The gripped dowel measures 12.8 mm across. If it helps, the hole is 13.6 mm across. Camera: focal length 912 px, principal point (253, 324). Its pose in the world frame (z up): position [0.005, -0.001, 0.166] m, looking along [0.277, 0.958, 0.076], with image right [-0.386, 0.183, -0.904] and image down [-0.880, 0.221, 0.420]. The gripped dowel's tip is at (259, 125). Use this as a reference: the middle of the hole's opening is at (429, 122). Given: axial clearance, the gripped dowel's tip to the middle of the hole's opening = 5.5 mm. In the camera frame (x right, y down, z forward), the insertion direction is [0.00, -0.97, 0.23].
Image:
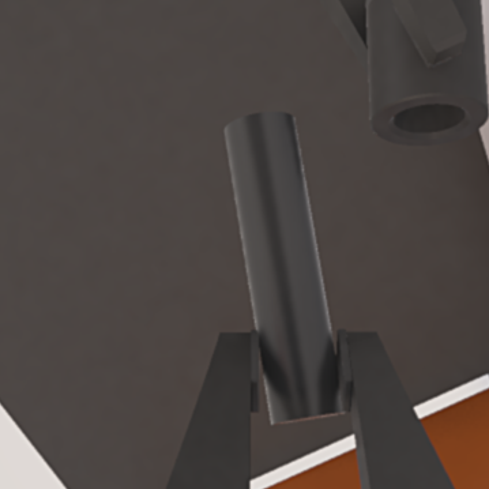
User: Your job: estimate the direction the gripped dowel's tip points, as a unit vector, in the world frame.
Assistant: [0.96, -0.12, -0.26]
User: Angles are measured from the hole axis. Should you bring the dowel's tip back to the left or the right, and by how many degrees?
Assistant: The right, 8°
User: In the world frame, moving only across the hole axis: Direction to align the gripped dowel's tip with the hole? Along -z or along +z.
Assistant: -z
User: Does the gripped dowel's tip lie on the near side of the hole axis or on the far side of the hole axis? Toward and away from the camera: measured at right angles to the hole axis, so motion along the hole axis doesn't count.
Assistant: Near side
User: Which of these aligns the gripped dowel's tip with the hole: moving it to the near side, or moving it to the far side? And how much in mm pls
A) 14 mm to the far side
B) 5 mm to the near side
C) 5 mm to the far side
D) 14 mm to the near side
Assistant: A
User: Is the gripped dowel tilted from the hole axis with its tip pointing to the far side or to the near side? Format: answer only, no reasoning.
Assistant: Near side
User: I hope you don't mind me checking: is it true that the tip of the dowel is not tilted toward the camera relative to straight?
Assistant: No
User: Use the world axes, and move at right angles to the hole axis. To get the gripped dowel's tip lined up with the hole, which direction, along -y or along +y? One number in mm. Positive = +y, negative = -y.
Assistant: 16
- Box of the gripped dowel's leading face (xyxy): [224, 111, 294, 138]
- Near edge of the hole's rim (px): (431, 106)
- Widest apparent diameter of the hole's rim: 72 px
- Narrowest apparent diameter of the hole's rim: 30 px
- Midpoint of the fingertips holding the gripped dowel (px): (297, 344)
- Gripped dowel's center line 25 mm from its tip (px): (282, 261)
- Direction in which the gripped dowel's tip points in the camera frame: [-0.16, -0.98, 0.13]
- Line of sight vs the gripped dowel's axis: 70 degrees
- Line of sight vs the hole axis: 65 degrees
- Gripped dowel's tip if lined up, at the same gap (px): (430, 149)
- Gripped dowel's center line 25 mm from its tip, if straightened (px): (260, 259)
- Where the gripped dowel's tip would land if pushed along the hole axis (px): (259, 97)
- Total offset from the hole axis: 34 mm
